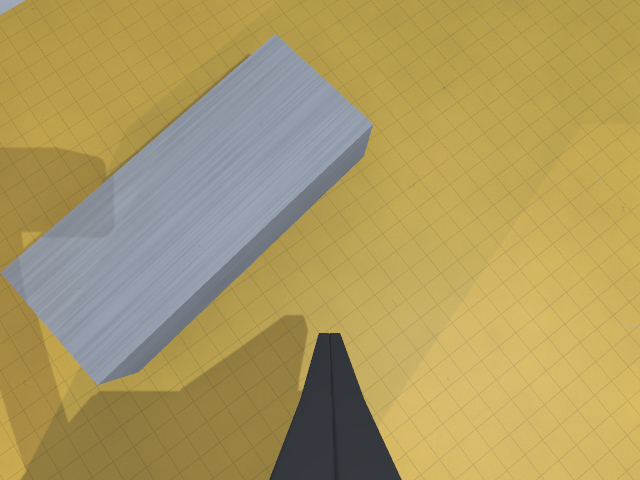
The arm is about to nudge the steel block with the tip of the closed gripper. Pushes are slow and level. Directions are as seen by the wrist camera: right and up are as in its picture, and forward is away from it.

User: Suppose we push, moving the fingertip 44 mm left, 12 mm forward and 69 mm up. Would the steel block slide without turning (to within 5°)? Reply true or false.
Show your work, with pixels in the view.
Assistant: The push goes from [329, 338] to [225, 169].
In the view, it goes mostly up.
The center of mass is at [205, 206]. Projected to the push's height, it's at [196, 198].
The push's line passes right of the center of mass.
Pushing up, right of the center of mass, turns it counterclockwise.
Answer: false

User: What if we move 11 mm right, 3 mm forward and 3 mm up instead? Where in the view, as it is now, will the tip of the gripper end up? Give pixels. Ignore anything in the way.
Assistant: [356, 329]

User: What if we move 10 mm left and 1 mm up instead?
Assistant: [303, 336]

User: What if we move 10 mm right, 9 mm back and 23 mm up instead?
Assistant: [356, 282]

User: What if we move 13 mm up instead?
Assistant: [329, 305]
